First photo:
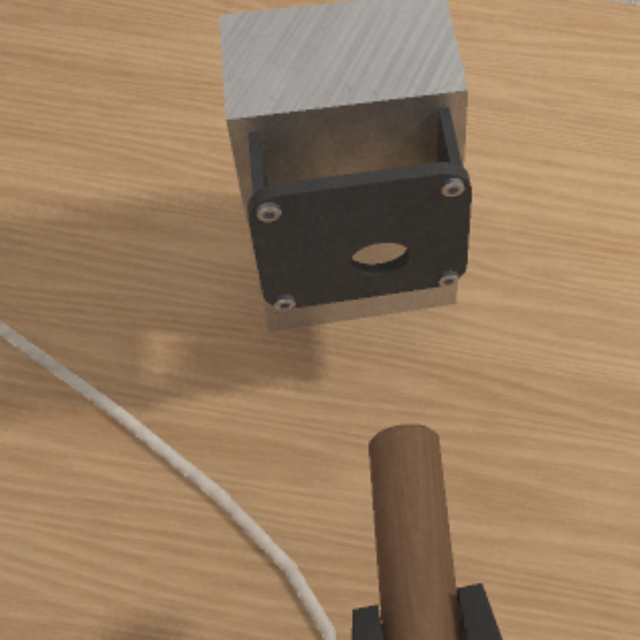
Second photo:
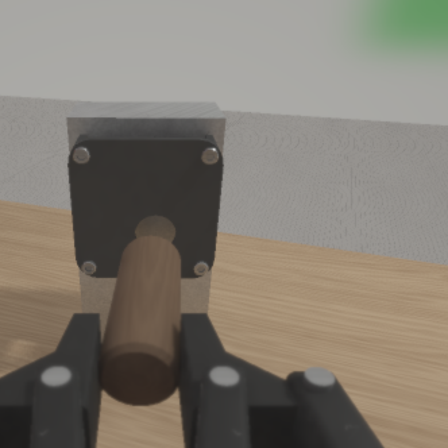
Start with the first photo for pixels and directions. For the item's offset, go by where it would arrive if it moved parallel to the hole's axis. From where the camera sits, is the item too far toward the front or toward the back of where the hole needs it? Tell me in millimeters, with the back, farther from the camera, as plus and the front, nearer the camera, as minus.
-18 mm
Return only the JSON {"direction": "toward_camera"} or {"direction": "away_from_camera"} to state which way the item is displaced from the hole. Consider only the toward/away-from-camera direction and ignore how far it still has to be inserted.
{"direction": "toward_camera"}
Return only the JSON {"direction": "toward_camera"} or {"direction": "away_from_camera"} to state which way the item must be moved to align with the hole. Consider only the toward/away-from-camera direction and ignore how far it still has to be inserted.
{"direction": "away_from_camera"}
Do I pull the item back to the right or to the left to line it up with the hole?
right
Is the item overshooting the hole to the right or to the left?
left
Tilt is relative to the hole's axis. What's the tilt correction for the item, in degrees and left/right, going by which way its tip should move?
3° left
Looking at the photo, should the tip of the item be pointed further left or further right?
It should be pointed further left.
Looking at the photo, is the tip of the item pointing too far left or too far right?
It's pointing too far right.
